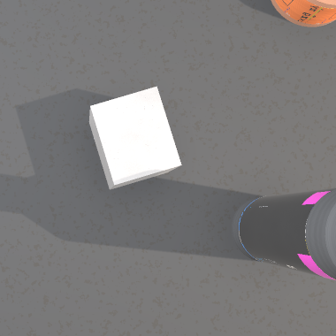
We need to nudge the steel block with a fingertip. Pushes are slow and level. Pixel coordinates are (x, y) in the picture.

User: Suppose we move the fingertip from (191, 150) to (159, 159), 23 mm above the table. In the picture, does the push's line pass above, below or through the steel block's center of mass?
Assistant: Below it

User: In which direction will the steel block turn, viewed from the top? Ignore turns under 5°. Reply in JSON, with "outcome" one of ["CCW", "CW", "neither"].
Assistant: {"outcome": "CW"}
